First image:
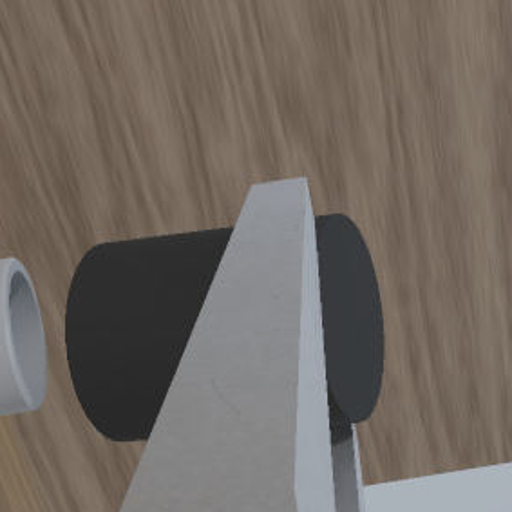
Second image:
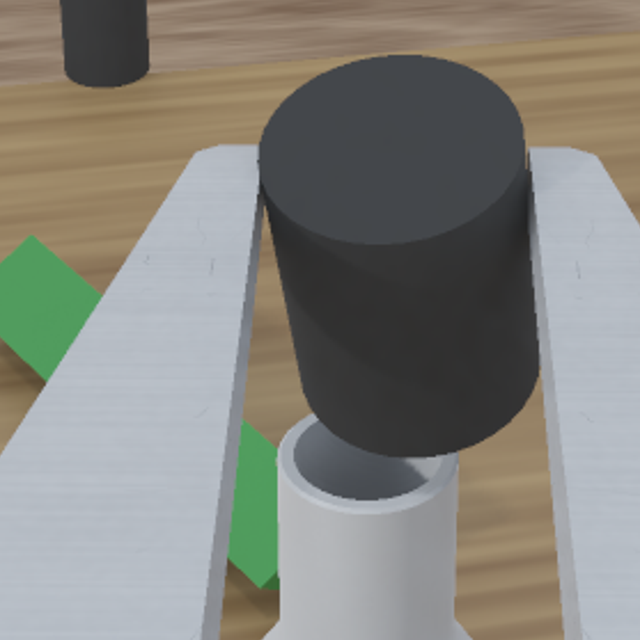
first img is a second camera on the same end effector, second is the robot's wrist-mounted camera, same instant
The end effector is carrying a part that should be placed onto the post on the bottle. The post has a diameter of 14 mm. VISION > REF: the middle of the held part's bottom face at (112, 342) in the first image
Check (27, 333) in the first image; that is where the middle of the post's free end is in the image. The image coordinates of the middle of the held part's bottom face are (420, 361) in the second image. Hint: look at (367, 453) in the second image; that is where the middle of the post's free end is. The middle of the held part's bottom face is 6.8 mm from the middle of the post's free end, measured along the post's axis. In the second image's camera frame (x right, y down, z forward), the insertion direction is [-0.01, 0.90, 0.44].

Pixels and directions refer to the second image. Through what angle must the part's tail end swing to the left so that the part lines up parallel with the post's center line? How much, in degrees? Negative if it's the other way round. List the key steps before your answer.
Leading end at (420, 361)
20 mm back along its center line: (395, 181)
If it were straight, that would be at (424, 134)
The difference has a component of 28.4 px to the left
At about 13.98 px/mm, that's 28.4 / 13.98 = 2.0 mm
Its tail end leans asin(2.0 / 20) = 6° that way, so its leading end points to the right
So: -6
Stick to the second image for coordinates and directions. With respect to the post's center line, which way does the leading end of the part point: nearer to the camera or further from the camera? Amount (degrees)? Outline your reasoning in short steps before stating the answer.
If it were straight, the part would be seen about 55° from end-on
It's seen about 39° from end-on
Its tail end leans 55 - 39 = 16° nearer to the camera, so its leading end points further from the camera
So: Further, 16°
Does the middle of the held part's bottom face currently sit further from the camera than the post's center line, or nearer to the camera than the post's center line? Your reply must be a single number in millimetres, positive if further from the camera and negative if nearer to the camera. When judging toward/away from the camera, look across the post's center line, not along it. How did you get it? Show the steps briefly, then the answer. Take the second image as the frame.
The second image: leading end at (420, 361), post at (367, 453)
The first image: leading end at (112, 342), post at (27, 333)
Let g be the gap along the axis, d the offset away from the second image's camera, and s the offset to the right in the second image
s ≈ 4.0 mm
In the second image it looks 6.9 mm out along the axis: 0.79 g + 0.61 d - 0.01 s = 6.9
In the first image it looks 7.6 mm out along the axis: 0.97 g + 0.2 d + 0.12 s = 7.6
Solving: g = 6.8 mm, d = 2.6 mm
So: +2.6
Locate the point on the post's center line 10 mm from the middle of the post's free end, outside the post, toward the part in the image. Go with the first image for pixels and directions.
(135, 314)
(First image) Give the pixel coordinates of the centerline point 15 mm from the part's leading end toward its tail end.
(260, 326)
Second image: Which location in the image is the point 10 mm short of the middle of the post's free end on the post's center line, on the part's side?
(368, 345)
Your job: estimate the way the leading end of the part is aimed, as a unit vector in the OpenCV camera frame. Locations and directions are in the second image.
[0.09, 0.74, 0.66]
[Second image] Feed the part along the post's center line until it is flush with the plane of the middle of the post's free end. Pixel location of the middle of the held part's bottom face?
(419, 433)
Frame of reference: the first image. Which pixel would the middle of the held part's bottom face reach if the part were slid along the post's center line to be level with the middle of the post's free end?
(41, 353)
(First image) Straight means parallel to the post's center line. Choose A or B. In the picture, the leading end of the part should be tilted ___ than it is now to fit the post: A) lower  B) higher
A
